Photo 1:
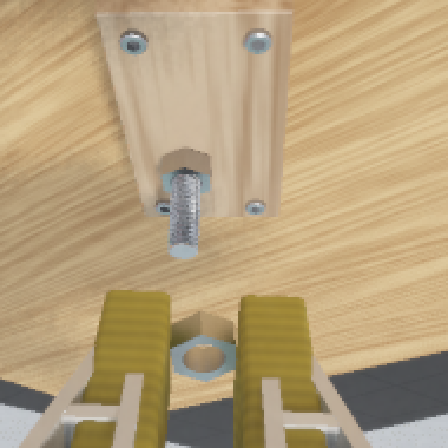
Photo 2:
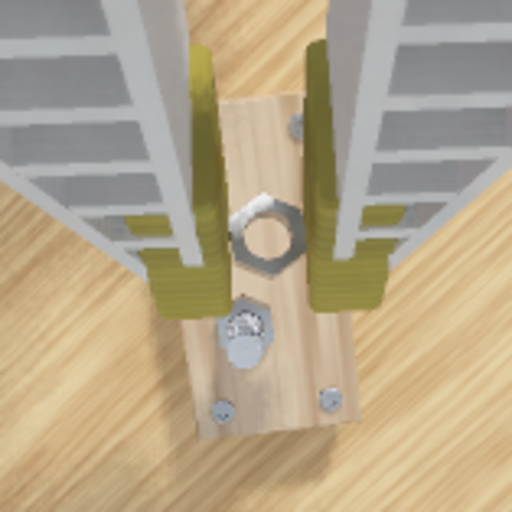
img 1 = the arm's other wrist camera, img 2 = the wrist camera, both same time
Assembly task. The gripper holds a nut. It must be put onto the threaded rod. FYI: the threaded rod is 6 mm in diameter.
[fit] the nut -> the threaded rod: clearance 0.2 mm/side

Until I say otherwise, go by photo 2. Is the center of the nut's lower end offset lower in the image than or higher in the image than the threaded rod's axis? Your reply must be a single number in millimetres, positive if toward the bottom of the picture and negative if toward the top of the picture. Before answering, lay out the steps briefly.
Leading end at (266, 241), threaded rod at (244, 352)
Gap along the axis ≈ 26.0 mm
Pushed straight on, it lands at (265, 214)
Its miss has a component of 138.2 px toward the top of the picture
Scale that way ≈ 6.05 px/mm
Offset = 138.2 / 6.05 = 22.8 mm
So: -22.8

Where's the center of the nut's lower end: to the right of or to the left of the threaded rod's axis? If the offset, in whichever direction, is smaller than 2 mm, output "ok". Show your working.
Leading end at (266, 241), threaded rod at (244, 352)
Gap along the axis ≈ 26.0 mm
Pushed straight on, it lands at (265, 214)
Its miss has a component of 23.9 px right
Scale that way ≈ 6.19 px/mm
Offset = 23.9 / 6.19 = 3.9 mm
So: Right

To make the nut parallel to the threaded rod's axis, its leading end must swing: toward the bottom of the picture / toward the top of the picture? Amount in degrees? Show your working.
Leading end at (266, 241)
10 mm back along its center line: (270, 227)
If it were straight, that would be at (266, 254)
The difference has a component of 26.5 px toward the top of the picture
At about 7.83 px/mm, that's 26.5 / 7.83 = 3.4 mm
Its back end leans asin(3.4 / 10) = 20° that way, so its leading end points toward the bottom of the picture
So: Up, 20°
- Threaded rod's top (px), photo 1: (182, 252)
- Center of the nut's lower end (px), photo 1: (203, 333)
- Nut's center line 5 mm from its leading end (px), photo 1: (204, 358)
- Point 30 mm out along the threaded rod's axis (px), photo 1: (174, 400)
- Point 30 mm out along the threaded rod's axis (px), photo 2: (240, 411)
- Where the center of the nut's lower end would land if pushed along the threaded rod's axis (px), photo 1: (209, 188)

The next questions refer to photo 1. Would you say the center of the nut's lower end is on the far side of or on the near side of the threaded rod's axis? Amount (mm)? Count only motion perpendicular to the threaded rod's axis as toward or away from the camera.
Near side, 22.8 mm

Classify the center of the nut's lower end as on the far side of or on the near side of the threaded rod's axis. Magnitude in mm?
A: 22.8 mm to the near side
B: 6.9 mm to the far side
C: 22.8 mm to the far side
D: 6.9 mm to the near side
A

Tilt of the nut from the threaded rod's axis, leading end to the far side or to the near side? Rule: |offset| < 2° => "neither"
Far side

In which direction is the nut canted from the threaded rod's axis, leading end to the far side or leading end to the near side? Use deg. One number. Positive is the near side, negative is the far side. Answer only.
-20
